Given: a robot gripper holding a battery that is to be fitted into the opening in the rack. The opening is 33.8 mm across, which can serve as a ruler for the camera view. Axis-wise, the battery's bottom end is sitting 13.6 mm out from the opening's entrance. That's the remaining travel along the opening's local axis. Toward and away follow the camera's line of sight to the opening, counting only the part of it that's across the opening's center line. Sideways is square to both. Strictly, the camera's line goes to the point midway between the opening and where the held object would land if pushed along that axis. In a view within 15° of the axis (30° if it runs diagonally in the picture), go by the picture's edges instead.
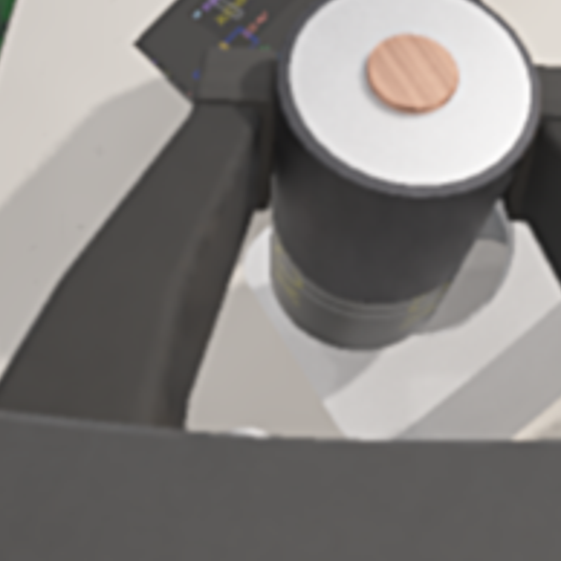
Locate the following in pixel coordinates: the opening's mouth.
(423, 251)
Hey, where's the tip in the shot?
(358, 266)
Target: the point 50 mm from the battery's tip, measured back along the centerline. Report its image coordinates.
(399, 123)
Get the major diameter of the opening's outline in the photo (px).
171 px
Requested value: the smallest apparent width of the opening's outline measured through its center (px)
140 px
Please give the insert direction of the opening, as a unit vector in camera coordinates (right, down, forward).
[0.51, 0.56, 0.66]
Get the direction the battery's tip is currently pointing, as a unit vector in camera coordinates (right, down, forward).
[0.01, 0.54, 0.84]
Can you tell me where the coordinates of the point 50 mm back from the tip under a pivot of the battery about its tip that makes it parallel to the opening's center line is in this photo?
(215, 115)
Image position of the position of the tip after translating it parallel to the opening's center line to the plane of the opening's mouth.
(386, 295)
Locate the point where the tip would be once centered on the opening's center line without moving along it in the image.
(397, 219)
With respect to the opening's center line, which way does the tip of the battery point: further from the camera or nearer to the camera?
further
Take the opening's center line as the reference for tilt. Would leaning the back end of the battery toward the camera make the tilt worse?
Yes
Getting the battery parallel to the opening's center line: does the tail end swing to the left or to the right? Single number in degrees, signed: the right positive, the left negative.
-21.2
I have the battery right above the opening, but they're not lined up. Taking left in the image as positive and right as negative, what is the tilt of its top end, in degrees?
-21.2°
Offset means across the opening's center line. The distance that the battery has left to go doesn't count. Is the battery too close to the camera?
Yes.
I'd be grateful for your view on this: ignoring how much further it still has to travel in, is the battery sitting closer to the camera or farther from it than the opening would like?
closer
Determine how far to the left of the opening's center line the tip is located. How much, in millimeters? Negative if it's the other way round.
+11.1
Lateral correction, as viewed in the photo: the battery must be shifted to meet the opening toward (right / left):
Right
